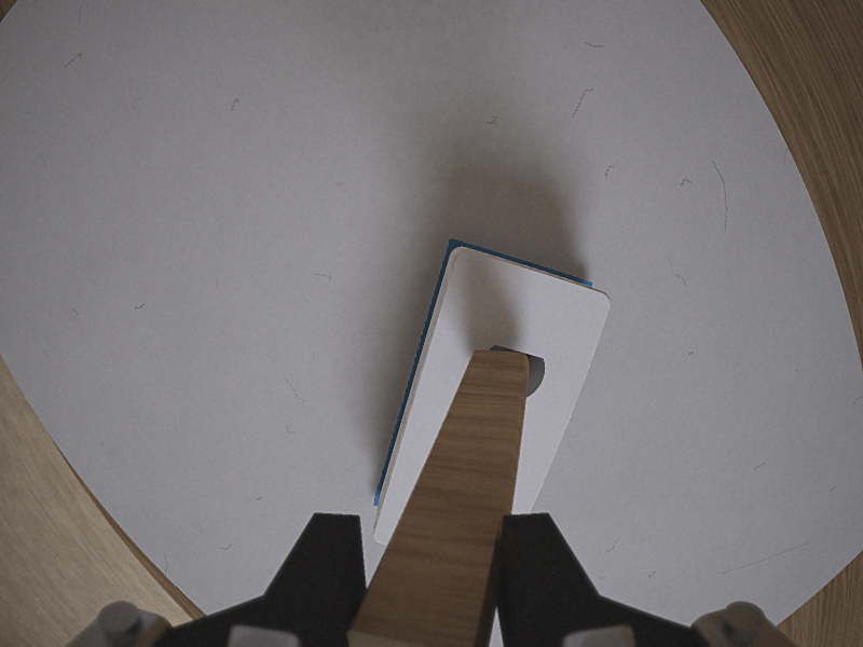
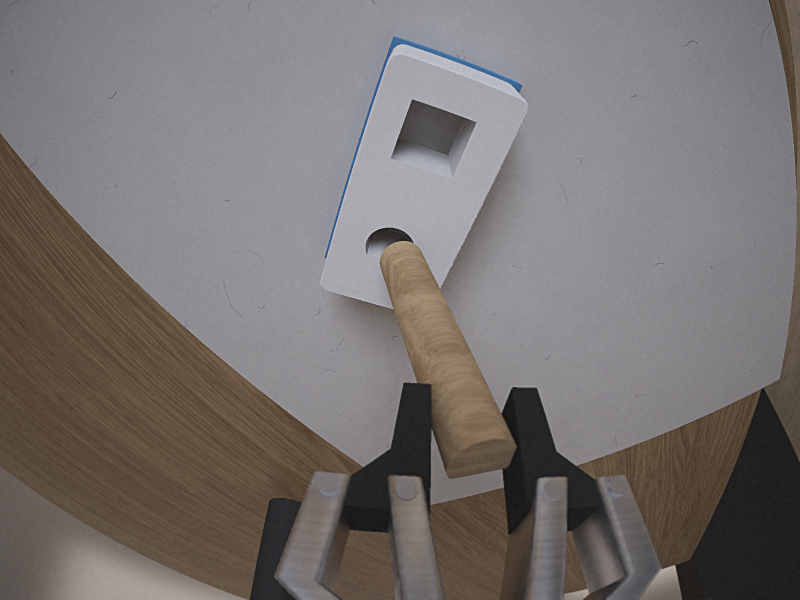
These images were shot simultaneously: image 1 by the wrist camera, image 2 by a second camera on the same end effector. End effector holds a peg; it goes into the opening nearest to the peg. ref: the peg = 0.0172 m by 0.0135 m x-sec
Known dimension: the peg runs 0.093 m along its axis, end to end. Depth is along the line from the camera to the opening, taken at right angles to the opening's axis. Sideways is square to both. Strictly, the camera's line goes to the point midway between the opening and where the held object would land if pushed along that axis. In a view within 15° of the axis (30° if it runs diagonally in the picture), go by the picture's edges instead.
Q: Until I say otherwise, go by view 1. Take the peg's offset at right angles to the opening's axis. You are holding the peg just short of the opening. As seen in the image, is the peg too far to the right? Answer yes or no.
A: No
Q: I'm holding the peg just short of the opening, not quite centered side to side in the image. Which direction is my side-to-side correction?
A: Rightward.
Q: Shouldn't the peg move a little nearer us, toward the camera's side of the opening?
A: No
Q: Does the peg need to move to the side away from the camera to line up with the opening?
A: Yes
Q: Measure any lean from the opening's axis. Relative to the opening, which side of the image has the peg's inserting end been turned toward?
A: Right
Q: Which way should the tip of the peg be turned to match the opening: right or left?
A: Left
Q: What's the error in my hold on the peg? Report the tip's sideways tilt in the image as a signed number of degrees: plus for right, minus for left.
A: 15°
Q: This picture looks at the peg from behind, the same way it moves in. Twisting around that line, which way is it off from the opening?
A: Counterclockwise.
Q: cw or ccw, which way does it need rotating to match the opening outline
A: cw
